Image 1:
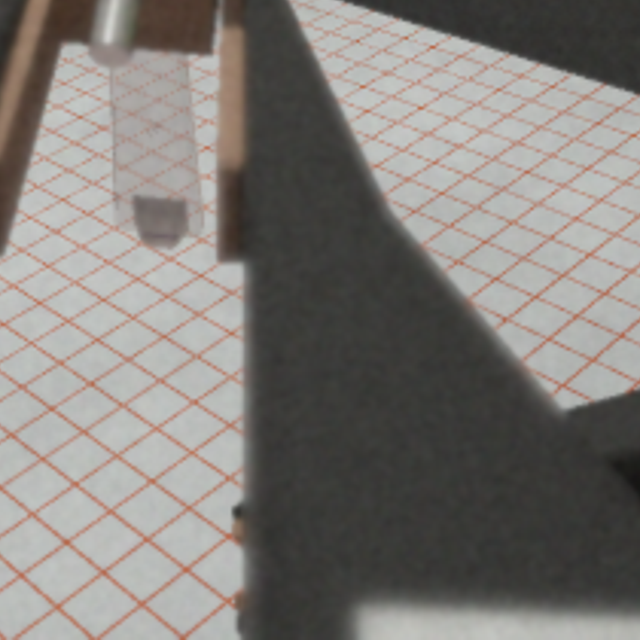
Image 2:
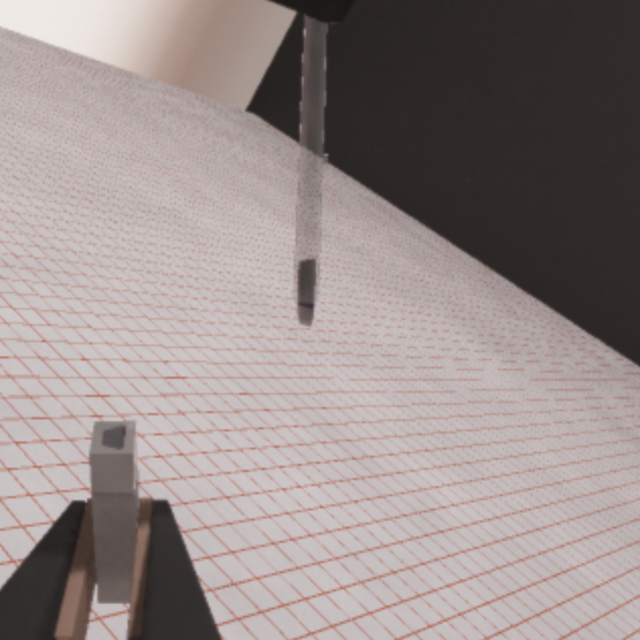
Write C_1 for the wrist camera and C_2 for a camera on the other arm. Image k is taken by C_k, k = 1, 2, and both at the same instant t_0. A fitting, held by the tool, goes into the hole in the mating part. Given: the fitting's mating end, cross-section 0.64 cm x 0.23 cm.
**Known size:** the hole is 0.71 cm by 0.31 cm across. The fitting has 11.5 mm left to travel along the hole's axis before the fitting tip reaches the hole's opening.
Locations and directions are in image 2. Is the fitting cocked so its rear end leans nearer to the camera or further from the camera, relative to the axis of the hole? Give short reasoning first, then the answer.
If it were straight, the fitting would be seen about 70° from end-on
It's seen about 64° from end-on
Its rear end leans 70 - 64 = 6° nearer to the camera, so its tip points further from the camera
So: Nearer
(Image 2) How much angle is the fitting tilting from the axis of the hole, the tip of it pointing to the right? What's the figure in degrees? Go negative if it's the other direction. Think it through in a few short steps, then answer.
Tip at (305, 319)
30 mm back along its center line: (312, 102)
If it were straight, that would be at (314, 97)
The difference has a component of 3.3 px to the left
At about 8.03 px/mm, that's 3.3 / 8.03 = 0.4 mm
Its rear end leans asin(0.4 / 30) = 1° that way, so its tip points to the right
So: 1
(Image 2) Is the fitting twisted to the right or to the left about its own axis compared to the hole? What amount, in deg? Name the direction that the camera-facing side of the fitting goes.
Left, 7 degrees
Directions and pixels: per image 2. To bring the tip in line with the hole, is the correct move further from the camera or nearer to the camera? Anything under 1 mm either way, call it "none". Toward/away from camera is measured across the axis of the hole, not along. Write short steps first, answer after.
Image 2: tip at (305, 319), hole at (113, 436)
Image 1: tip at (160, 241), hole at (292, 514)
Let g be the gap along the axis, d the offset away from image 2's camera, and s the offset to the right in image 2
s ≈ 26.3 mm
In image 2 it looks 15.1 mm out along the axis: 0.9 g + 0.44 d - 0.05 s = 15.1
In image 1 it looks -8.9 mm across the axis (right is positive): -0.99 d + 0.17 s = -8.9
Solving: g = 11.6 mm, d = 13.5 mm
So: Nearer
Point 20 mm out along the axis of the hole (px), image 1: (277, 435)
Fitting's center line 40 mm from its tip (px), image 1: (147, 38)
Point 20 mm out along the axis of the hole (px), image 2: (106, 295)
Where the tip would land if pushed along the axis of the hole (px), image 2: (302, 394)
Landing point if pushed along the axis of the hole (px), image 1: (173, 290)
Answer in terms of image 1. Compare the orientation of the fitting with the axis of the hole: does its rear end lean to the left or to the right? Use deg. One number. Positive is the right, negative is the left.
6
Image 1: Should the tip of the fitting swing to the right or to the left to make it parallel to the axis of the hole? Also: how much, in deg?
Right, 6 degrees
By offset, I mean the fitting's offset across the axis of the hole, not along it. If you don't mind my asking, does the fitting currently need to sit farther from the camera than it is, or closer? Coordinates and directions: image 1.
closer
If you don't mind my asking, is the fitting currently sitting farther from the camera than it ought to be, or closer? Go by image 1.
farther
